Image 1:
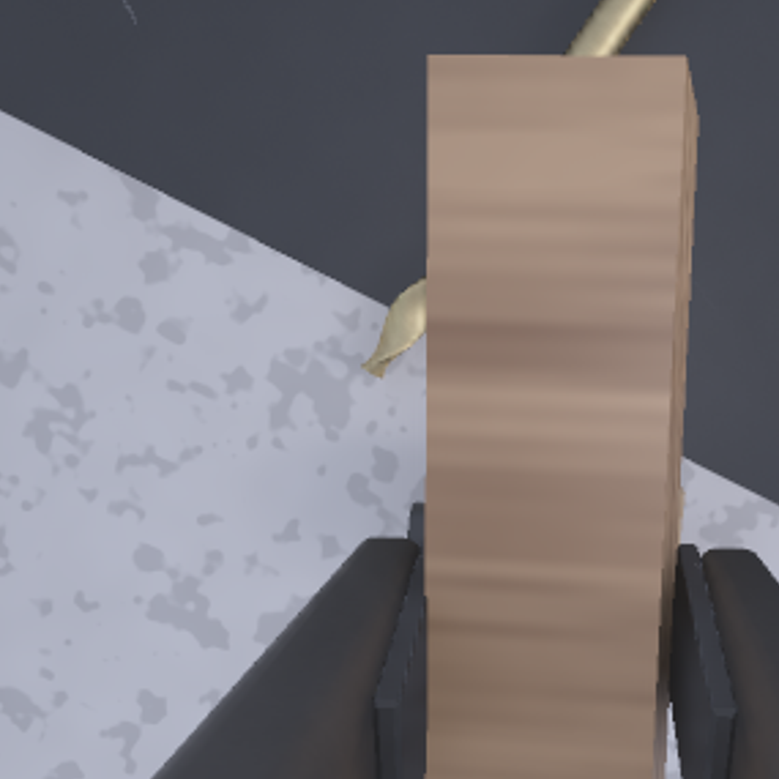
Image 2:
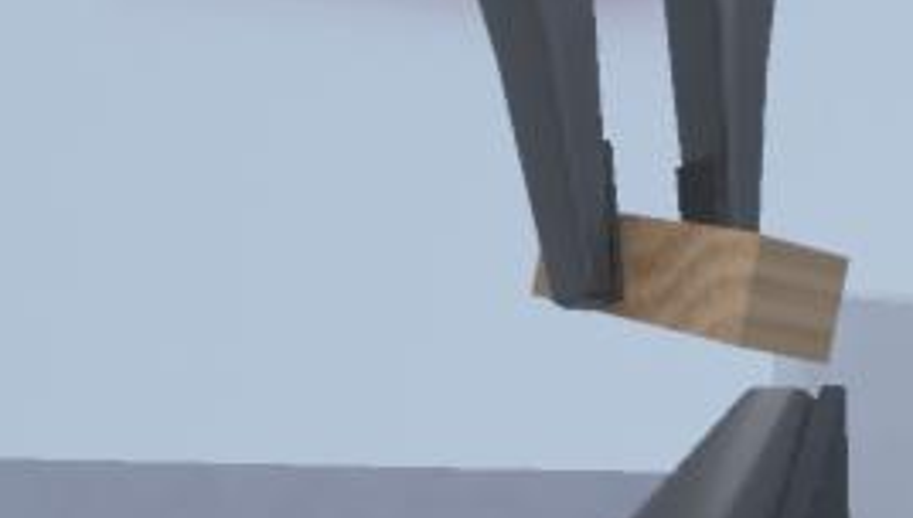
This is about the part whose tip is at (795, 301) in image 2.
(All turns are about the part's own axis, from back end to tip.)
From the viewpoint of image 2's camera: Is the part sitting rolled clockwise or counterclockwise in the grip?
clockwise
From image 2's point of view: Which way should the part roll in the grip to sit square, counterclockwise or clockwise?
counterclockwise
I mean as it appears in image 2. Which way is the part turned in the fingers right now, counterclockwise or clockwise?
clockwise
